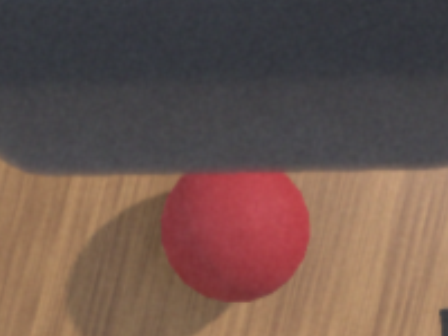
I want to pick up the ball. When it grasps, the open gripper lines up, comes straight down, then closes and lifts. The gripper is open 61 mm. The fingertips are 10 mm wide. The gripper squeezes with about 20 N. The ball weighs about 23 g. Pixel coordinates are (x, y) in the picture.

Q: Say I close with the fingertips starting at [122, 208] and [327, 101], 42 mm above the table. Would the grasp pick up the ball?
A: No.
